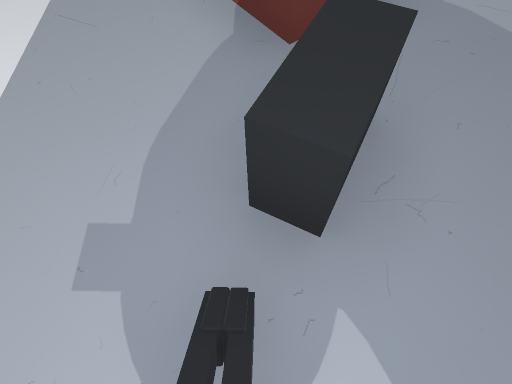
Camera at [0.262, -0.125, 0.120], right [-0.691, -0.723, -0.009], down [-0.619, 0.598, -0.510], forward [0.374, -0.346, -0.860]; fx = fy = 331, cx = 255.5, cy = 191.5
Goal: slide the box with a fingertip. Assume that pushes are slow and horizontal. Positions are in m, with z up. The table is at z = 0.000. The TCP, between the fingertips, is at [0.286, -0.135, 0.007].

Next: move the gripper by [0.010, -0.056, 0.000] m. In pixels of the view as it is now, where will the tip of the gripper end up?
[318, 184]

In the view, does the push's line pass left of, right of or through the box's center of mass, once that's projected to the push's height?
Right of it

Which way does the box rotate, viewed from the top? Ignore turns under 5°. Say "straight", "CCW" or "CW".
CCW
